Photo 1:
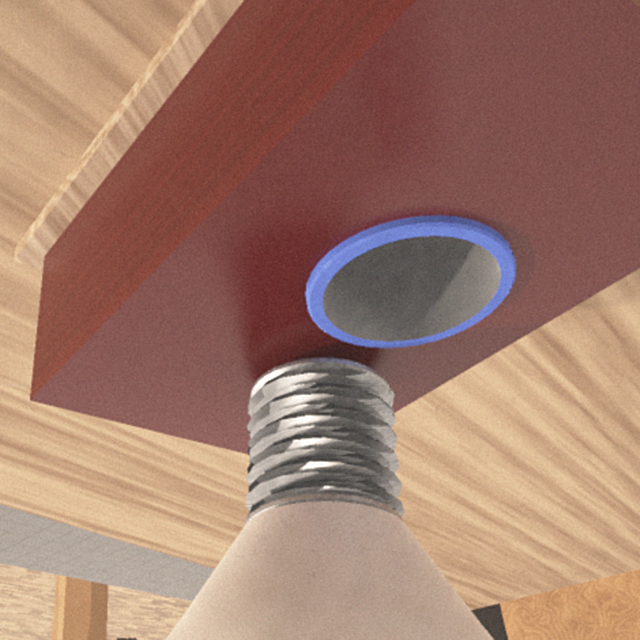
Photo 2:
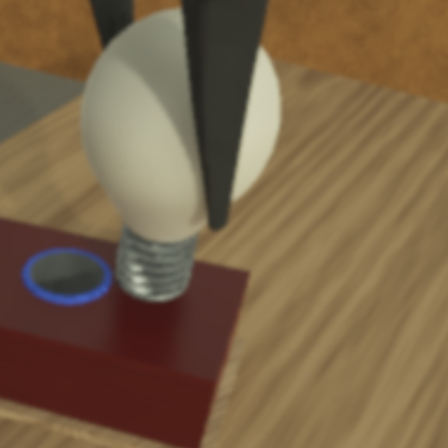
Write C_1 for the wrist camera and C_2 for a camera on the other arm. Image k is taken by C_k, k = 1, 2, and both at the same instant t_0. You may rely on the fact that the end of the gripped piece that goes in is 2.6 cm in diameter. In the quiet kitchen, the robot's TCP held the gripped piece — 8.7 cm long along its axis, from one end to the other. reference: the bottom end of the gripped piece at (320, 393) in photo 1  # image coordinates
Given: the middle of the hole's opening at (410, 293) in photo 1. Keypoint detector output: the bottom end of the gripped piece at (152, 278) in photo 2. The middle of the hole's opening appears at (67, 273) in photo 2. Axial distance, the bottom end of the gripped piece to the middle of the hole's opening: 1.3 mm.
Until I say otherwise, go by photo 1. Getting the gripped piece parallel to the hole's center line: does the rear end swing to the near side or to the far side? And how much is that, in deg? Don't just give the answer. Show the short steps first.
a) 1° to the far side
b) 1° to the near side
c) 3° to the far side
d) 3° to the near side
If it were straight, the gripped piece would be seen about 62° from end-on
It's seen about 59° from end-on
Its rear end leans 62 - 59 = 3° to the near side, so its leading end points to the far side
Final answer: c
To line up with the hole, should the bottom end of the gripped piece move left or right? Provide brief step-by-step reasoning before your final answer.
Leading end at (320, 393), hole at (410, 293)
Gap along the axis ≈ 1.3 mm
Pushed straight in, it lands at (319, 387)
Its miss has a component of 104.9 px left
Scale that way ≈ 6.1 px/mm
Offset = 104.9 / 6.1 = 17.2 mm
Final answer: Right
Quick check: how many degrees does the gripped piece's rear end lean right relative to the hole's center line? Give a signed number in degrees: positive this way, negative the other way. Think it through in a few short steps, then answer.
Leading end at (320, 393)
30 mm back along its center line: (325, 559)
If it were straight, that would be at (342, 561)
The difference has a component of 16.4 px left
At about 6.38 px/mm, that's 16.4 / 6.38 = 2.6 mm
Its rear end leans asin(2.6 / 30) = 5° that way, so its leading end points right
Final answer: -5
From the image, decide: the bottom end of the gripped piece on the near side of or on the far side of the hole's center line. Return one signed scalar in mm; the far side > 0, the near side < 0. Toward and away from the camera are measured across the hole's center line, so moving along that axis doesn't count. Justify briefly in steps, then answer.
Photo 1: leading end at (320, 393), hole at (410, 293)
Photo 2: leading end at (152, 278), hole at (67, 273)
Let g be the gap along the axis, d the offset away from photo 1's camera, and s the offset to the right in photo 1
s ≈ -17.2 mm
In photo 1 it looks 14.0 mm out along the axis: 0.83 g + 0.56 d + 0.05 s = 14.0
In photo 2 it looks 29.8 mm across the axis (right is positive): 0.86 d - 0.5 s = 29.8
Solving: g = 1.3 mm, d = 24.7 mm
Final answer: 24.7
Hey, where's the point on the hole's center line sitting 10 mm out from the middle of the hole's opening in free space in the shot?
(423, 349)
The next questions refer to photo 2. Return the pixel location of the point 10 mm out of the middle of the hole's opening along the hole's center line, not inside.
(68, 248)
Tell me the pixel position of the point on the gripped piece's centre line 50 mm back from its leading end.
(173, 148)
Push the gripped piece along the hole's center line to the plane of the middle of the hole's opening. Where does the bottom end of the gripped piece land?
(151, 281)
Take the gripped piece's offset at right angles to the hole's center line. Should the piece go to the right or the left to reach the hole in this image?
The left
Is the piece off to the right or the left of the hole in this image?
The right
